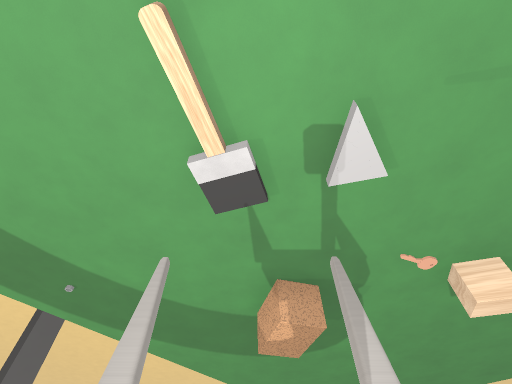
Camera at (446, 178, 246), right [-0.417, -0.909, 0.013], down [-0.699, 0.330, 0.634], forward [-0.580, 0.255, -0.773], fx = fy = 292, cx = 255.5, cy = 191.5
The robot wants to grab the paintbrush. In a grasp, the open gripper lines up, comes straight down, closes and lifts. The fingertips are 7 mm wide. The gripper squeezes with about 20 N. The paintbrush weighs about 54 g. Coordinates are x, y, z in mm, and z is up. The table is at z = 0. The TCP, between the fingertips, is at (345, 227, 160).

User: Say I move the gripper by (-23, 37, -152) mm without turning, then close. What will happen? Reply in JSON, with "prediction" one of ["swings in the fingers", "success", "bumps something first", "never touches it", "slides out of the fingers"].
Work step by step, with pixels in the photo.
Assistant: Open fingertips: (186, 154) and (266, 154)
Their height above the table: 8 mm
Way in: clear.
The fingers overlap it by 5 mm from their tips.
Width at the pads: 42 mm
Once gripped, the pads press on it about 20° from head-on.
Weight: about 54 g
Center of mass: (216, 151), 7 mm horizontally from the middle of where it's gripped
The pads can hold that.
Answer: {"prediction": "success"}
